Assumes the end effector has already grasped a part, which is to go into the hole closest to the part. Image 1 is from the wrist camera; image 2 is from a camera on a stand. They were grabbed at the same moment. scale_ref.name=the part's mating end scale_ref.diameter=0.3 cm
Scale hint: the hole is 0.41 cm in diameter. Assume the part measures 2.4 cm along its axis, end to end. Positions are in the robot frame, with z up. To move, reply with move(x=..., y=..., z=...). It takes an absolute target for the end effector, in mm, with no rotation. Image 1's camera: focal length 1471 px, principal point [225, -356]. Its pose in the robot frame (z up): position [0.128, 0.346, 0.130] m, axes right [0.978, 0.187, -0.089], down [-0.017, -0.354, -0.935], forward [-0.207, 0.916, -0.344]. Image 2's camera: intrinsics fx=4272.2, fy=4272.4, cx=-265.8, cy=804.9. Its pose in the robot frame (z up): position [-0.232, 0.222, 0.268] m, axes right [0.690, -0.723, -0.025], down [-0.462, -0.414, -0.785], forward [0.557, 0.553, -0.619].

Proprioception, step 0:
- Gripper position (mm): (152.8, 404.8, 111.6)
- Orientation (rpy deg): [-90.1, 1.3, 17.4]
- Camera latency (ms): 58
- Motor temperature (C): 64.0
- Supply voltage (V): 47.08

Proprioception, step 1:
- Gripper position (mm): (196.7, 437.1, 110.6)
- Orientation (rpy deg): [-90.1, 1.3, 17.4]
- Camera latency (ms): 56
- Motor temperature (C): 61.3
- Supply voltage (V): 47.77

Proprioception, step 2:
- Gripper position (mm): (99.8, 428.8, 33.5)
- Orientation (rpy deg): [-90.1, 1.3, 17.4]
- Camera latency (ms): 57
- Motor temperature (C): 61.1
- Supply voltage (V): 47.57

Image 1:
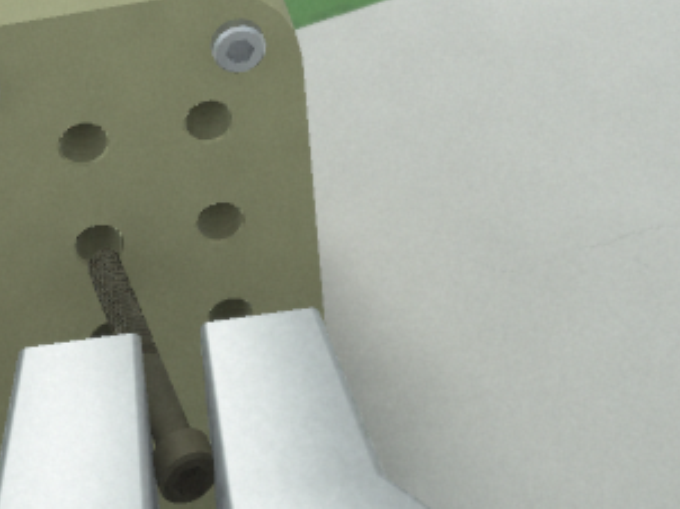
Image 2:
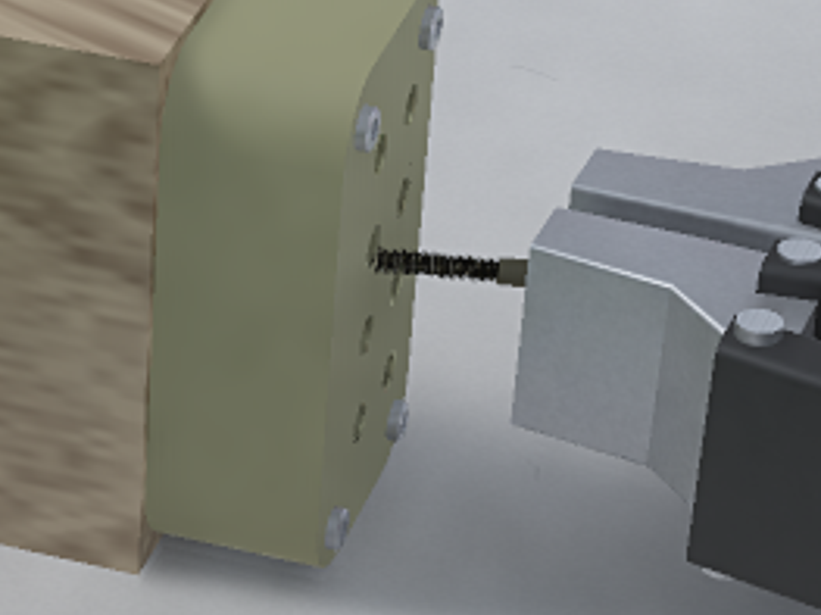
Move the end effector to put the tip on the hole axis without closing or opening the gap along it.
move(x=99.7, y=428.7, z=35.0)
